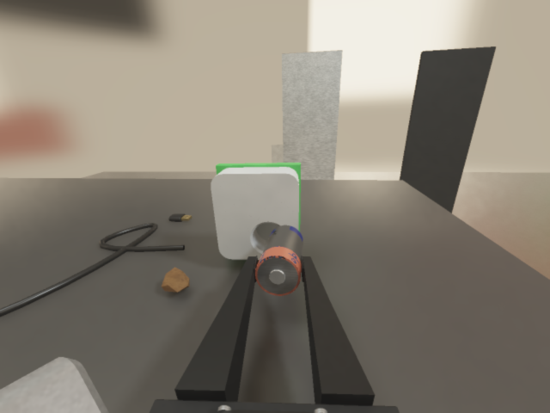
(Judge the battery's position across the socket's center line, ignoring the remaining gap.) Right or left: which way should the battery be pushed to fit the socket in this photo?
It should be pushed to the left.

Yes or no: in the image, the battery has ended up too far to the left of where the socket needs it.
No

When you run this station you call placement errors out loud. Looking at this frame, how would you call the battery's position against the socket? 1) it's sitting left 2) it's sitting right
2

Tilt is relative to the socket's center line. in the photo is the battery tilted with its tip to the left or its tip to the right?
right

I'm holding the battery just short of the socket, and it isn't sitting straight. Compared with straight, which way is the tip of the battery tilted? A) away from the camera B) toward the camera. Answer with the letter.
A

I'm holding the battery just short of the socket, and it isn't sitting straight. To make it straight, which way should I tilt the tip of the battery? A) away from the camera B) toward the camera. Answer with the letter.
B

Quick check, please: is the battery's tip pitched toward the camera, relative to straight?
No

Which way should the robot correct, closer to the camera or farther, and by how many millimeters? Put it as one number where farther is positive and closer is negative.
+2 mm

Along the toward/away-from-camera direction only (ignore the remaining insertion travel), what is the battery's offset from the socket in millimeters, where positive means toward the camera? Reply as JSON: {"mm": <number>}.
{"mm": 2}

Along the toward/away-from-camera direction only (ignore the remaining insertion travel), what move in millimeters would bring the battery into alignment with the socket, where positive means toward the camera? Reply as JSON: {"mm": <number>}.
{"mm": -2}
